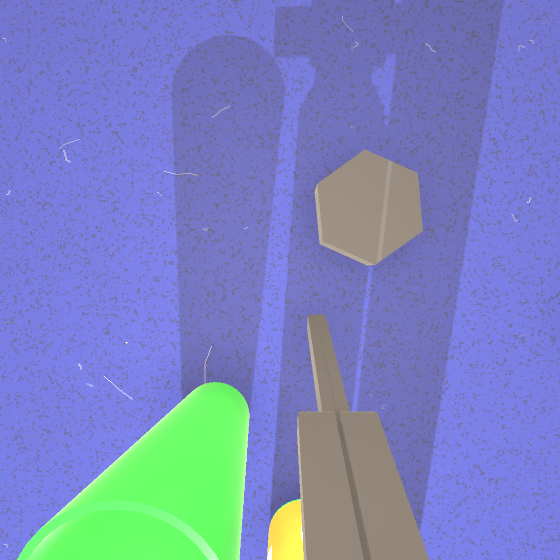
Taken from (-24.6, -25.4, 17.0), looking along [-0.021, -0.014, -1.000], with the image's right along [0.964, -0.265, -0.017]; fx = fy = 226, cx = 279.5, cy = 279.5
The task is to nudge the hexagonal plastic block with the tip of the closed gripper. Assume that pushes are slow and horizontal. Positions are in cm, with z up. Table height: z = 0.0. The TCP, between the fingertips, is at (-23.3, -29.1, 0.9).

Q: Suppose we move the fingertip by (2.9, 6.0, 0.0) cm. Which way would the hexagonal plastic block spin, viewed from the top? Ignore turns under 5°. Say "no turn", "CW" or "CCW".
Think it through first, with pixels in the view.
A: The push goes from (315, 321) to (333, 228).
In the view, it goes mostly up.
The center of mass is at (366, 210).
The push's line passes left of the center of mass.
Pushing up, left of the center of mass, turns it clockwise.
Answer: CW

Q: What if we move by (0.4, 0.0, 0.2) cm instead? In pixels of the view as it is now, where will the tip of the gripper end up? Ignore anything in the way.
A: (322, 320)

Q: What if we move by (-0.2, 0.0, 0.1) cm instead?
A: (312, 322)
